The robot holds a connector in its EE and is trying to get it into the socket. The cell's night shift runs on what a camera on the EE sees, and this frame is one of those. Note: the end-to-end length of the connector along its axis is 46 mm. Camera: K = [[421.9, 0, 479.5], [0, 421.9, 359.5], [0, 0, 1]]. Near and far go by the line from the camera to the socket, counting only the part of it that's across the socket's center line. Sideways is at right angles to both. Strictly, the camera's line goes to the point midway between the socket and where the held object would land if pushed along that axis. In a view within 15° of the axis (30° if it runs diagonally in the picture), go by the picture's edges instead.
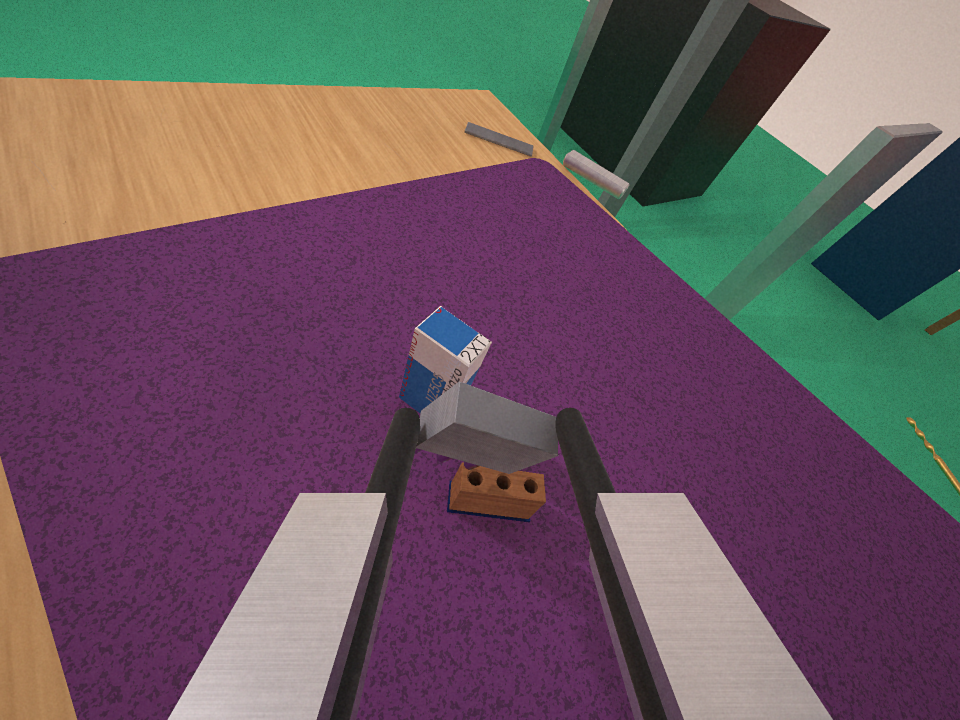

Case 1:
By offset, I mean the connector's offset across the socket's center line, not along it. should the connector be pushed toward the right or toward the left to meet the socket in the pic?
toward the right
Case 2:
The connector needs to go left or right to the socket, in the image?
Right
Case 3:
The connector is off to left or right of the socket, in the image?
Left
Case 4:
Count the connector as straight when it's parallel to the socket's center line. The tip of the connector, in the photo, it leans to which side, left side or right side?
left
